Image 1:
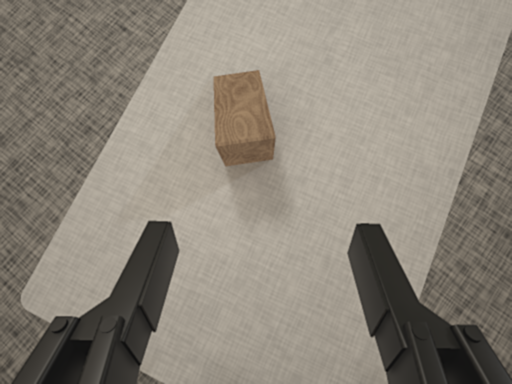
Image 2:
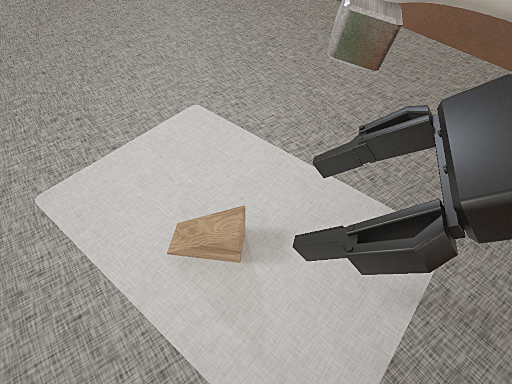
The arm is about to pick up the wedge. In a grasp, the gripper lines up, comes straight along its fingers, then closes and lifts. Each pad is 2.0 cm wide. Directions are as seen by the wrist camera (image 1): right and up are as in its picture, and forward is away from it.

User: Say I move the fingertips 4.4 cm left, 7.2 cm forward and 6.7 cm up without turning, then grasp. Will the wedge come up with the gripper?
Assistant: No.

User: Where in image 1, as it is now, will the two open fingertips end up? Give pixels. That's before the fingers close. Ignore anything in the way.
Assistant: (141, 125) and (252, 125)

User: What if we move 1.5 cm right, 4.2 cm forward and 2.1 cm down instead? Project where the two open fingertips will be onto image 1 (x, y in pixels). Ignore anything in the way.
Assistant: (221, 260) and (352, 262)

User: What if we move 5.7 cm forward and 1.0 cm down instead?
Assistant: (200, 237) and (321, 238)

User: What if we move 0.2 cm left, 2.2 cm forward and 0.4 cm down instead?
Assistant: (183, 238) and (333, 240)

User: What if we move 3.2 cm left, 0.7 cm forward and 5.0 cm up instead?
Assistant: (113, 127) and (277, 128)

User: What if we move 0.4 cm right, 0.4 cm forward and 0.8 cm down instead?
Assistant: (187, 252) and (357, 255)

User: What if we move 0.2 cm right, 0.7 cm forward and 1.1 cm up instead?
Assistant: (183, 210) and (349, 212)

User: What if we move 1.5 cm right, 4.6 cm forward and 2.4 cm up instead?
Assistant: (222, 184) and (350, 185)
